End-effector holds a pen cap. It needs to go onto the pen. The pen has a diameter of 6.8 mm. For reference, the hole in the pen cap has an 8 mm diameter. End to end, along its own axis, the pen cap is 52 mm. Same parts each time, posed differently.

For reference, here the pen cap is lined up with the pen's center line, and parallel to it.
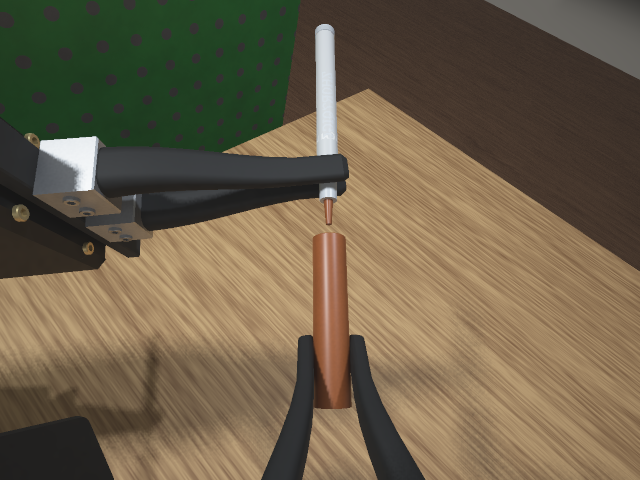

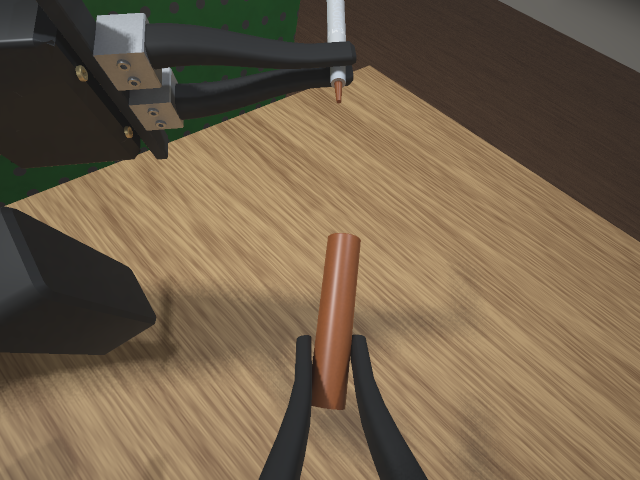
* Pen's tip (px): (338, 101)
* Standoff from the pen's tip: 58.9 mm

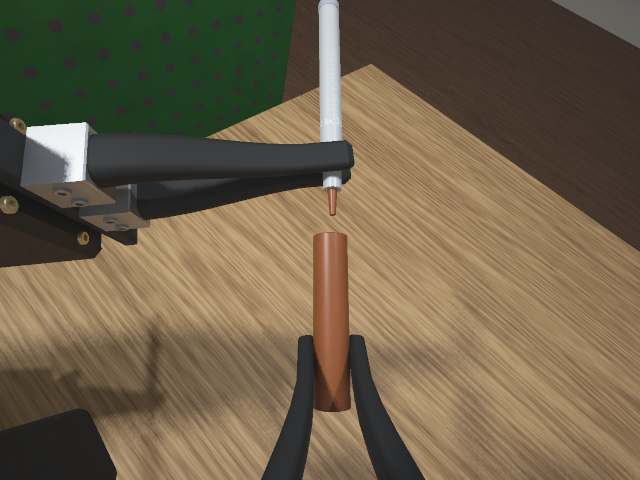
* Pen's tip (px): (332, 215)
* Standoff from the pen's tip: 6.8 mm

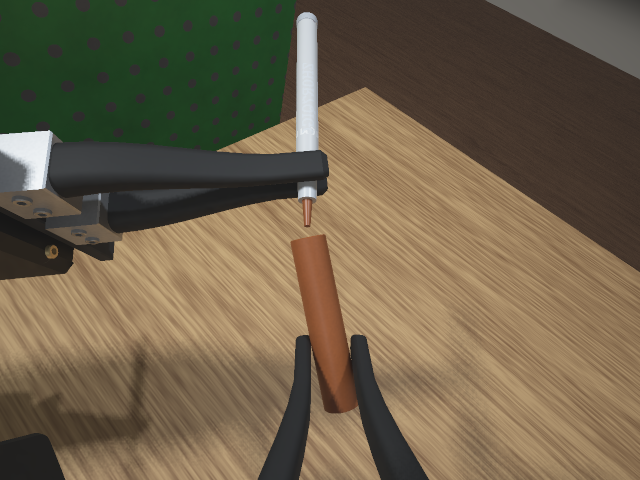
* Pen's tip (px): (307, 226)
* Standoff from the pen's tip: 4.4 mm

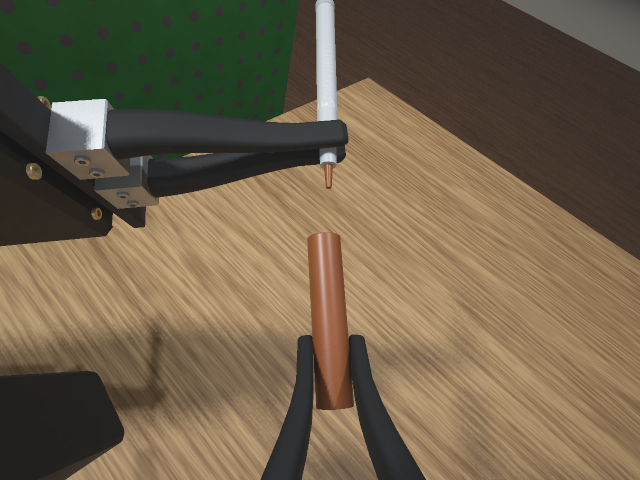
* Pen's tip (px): (328, 187)
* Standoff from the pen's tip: 19.2 mm

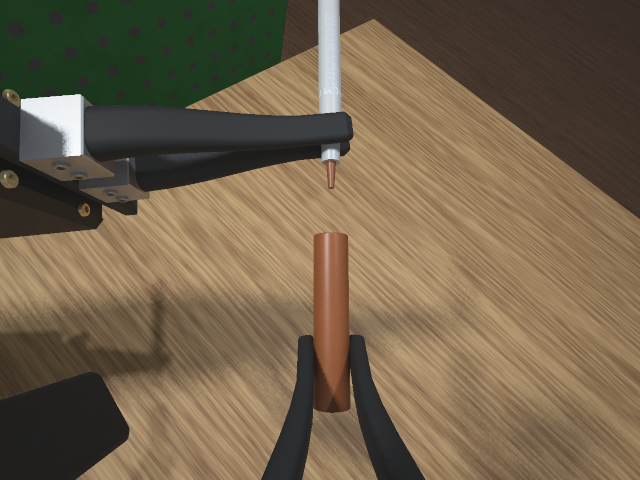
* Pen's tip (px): (331, 188)
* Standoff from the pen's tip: 15.9 mm

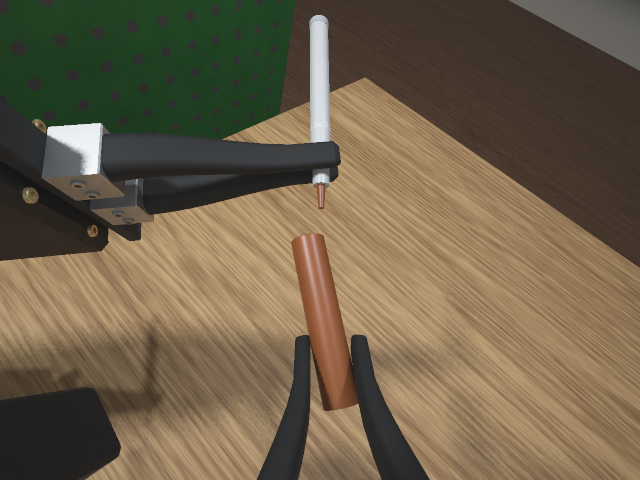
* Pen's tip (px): (321, 208)
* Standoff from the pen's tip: 13.7 mm

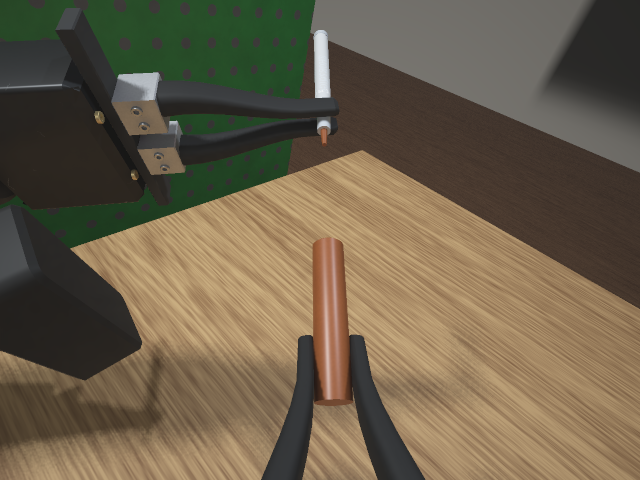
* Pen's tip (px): (324, 144)
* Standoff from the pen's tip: 55.1 mm
